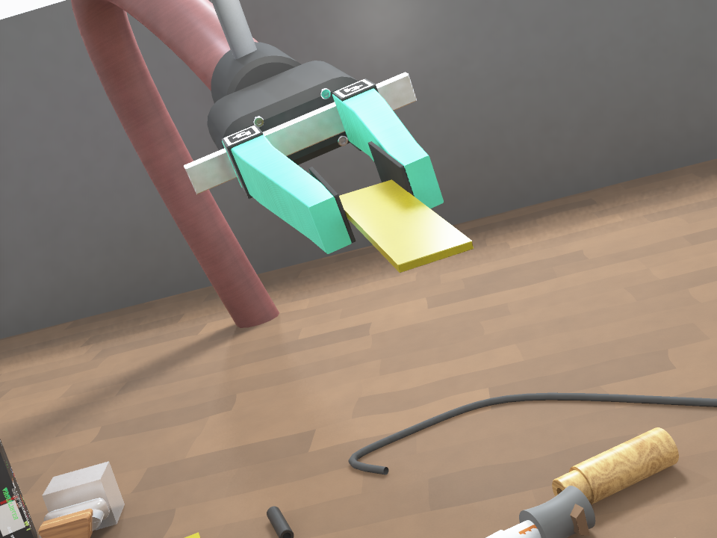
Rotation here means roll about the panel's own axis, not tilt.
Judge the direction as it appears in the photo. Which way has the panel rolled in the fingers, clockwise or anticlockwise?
clockwise
